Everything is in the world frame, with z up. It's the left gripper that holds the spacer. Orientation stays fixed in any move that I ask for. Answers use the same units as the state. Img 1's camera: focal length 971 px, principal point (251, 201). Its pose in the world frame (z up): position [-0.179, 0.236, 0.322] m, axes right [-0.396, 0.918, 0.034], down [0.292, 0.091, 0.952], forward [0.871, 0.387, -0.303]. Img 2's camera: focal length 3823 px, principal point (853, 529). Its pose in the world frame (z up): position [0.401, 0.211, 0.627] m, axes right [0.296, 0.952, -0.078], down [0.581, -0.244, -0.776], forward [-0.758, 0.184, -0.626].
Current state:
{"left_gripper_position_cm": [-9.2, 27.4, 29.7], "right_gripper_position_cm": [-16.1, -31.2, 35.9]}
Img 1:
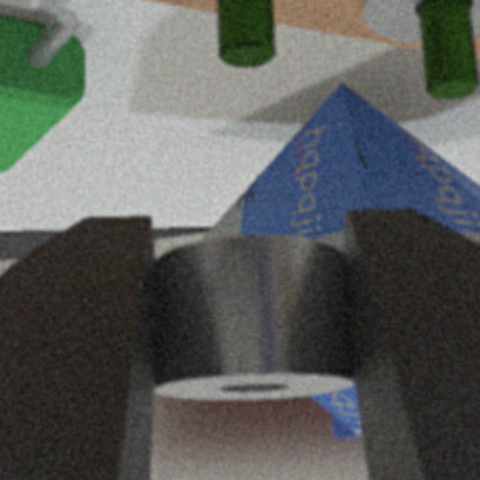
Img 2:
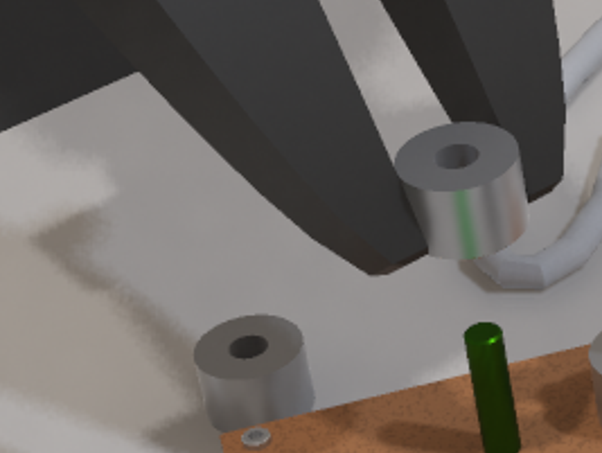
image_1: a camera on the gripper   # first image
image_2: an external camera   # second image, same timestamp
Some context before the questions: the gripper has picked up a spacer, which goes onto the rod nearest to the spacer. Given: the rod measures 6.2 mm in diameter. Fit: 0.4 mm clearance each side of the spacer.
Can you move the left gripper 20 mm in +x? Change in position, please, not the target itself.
[2.0, 0.0, 0.0]
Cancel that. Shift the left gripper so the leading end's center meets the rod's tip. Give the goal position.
[-9.4, 27.4, 27.6]
